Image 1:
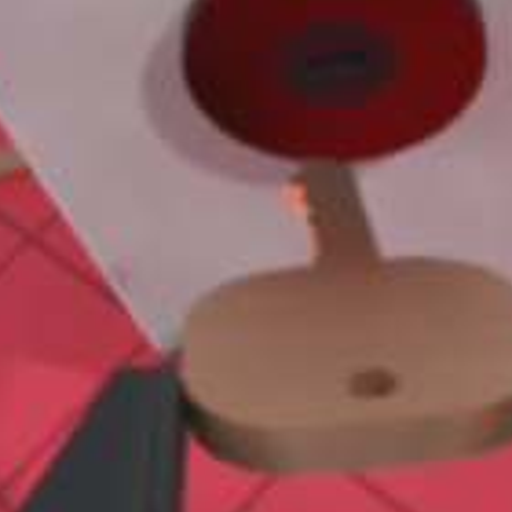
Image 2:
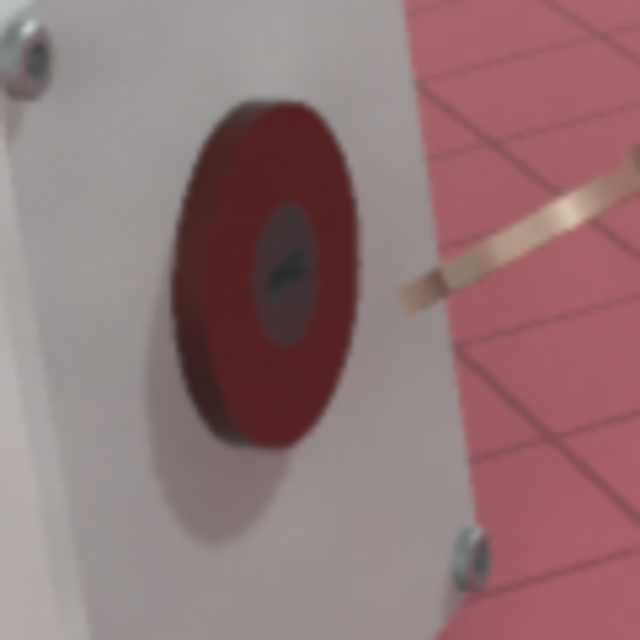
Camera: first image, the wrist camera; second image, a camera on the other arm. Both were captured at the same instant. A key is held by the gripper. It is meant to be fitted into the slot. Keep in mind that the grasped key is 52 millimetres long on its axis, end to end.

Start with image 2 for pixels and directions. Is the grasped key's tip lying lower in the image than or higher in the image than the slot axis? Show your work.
Tip at [406, 302], slot at [286, 274]
Gap along the axis ≈ 13.1 mm
Pushed straight in, it lands at [274, 293]
Its miss has a component of 19.8 px toward the bottom of the picture
Scale that way ≈ 11.15 px/mm
Offset = 19.8 / 11.15 = 1.8 mm
So: Lower

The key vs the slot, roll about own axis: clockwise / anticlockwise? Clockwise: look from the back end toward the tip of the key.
Clockwise

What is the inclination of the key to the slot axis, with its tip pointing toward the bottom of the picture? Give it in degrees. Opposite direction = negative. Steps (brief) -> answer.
Tip at [406, 302]
20 mm back along its center line: [594, 198]
If it were straight, that would be at [617, 315]
The difference has a component of 115.5 px toward the top of the picture
At about 11.68 px/mm, that's 115.5 / 11.68 = 9.9 mm
Its back end leans asin(9.9 / 20) = 30° that way, so its tip points toward the bottom of the picture
So: +30

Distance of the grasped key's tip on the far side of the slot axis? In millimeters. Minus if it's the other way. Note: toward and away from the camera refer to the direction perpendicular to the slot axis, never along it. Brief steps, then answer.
Image 2: tip at [406, 302], slot at [286, 274]
Image 1: tip at [314, 171], slot at [335, 64]
Let g be the gap along the axis, d the offset away from image 2's camera, and s the offset downward in image 2
s ≈ 1.8 mm
In image 2 it looks 10.7 mm out along the axis: 0.9 g + 0.44 d = 10.7
In image 1 it looks -2.5 mm across the axis (right is positive): 0.98 d - 0.19 s = -2.5
Solving: g = 13.0 mm, d = -2.2 mm
So: -2.2
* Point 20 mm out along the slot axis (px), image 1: [341, 217]
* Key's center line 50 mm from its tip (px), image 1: [380, 432]
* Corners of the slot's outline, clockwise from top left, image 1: [297, 63], [365, 47], [372, 66], [306, 81]
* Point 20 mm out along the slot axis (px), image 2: [489, 286]
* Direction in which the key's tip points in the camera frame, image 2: [-0.79, 0.50, 0.34]
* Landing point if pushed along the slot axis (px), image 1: [311, 74]
